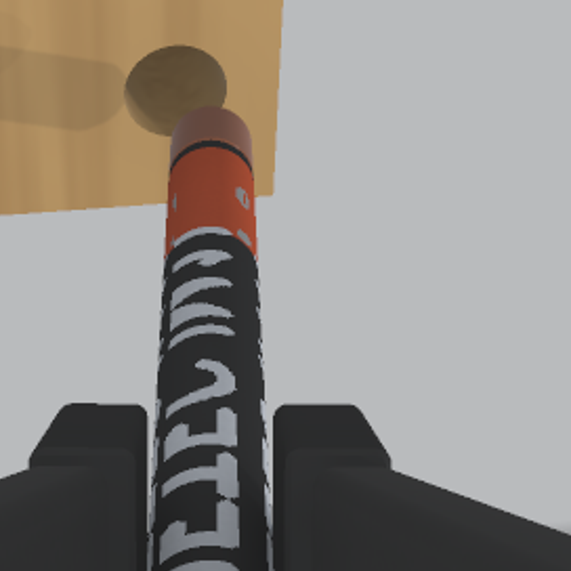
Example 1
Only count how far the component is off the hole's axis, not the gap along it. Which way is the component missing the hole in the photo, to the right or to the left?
It's missing it to the right.
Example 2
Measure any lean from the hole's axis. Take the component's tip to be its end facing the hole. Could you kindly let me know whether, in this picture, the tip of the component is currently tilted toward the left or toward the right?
The tip is tilted toward the right.
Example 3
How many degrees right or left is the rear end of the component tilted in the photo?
6° left.
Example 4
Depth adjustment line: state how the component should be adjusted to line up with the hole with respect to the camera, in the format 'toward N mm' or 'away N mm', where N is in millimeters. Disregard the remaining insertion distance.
toward 2.9 mm
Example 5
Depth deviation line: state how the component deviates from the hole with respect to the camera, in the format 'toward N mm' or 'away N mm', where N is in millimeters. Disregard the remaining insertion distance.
away 2.9 mm
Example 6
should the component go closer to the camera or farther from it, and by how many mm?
closer to the camera, 2.9 mm
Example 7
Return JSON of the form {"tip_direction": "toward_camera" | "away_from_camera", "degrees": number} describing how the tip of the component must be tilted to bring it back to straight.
{"tip_direction": "toward_camera", "degrees": 13}
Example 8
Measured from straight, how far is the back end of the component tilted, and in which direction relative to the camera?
13°, toward the camera
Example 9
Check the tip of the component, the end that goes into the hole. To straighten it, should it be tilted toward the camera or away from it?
Toward the camera
